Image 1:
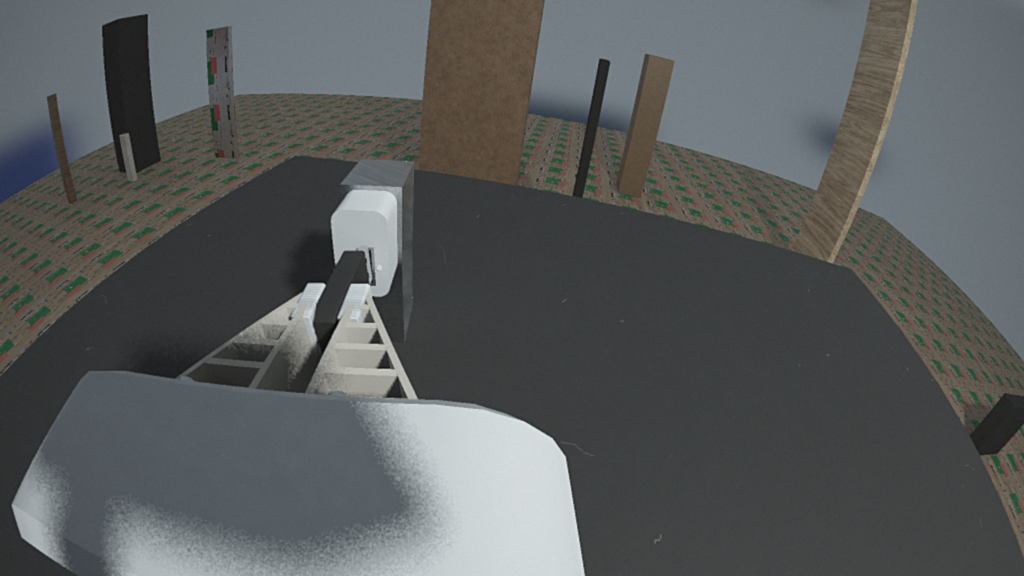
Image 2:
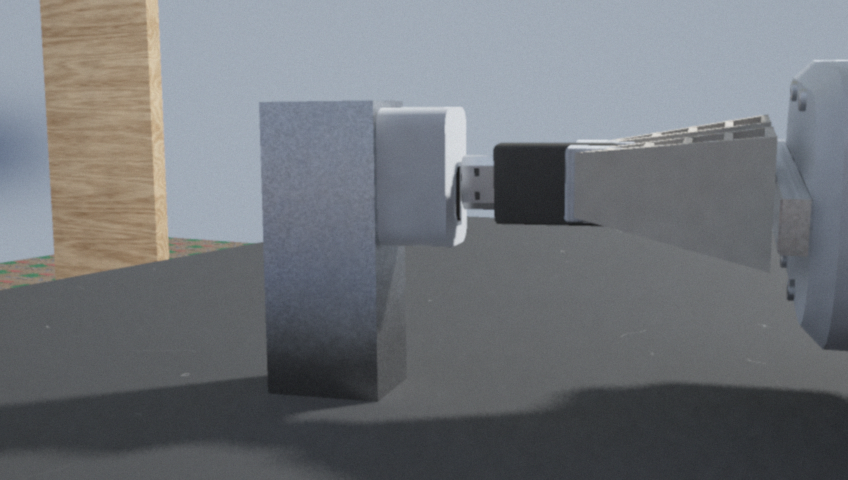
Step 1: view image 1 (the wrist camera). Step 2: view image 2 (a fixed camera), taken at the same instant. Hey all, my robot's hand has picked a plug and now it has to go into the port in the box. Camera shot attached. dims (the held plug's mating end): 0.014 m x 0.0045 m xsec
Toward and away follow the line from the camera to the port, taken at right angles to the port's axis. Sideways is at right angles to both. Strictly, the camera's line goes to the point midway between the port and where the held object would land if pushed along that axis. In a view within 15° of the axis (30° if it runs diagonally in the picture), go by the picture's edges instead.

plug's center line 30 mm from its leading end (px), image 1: [342, 313]
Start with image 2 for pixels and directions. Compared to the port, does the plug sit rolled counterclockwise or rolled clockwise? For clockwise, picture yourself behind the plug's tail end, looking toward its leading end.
counterclockwise
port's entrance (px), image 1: [365, 266]
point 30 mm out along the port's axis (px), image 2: [571, 195]
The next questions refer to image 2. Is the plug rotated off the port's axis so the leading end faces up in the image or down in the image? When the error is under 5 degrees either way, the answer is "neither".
neither
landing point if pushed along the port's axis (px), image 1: [365, 259]
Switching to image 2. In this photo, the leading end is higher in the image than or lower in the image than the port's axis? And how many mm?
higher, 3.0 mm
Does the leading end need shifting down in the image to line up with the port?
yes
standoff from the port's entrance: 1.5 mm
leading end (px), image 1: [364, 261]
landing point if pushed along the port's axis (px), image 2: [457, 182]
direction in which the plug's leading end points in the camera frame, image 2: [-0.96, -0.03, 0.29]
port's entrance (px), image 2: [457, 194]
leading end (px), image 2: [463, 182]
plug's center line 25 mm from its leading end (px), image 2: [558, 183]
